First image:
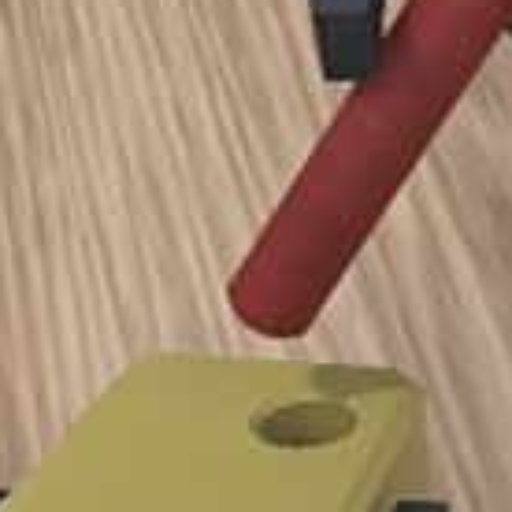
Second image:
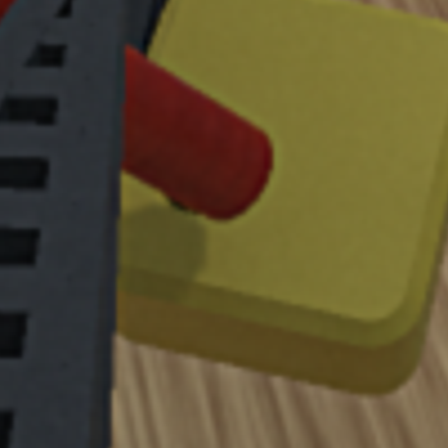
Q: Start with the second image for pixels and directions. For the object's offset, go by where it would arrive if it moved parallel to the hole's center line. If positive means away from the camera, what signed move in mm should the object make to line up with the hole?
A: +5.9 mm
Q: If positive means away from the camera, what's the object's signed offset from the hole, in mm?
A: -5.9 mm
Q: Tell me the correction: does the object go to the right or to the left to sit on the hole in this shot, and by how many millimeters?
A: To the left, 3.0 millimeters
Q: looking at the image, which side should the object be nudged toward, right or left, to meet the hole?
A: left
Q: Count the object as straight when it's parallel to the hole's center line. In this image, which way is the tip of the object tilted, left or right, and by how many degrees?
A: Right, 32 degrees
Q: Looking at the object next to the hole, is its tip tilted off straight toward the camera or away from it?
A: Its tip is tilted off toward the camera.
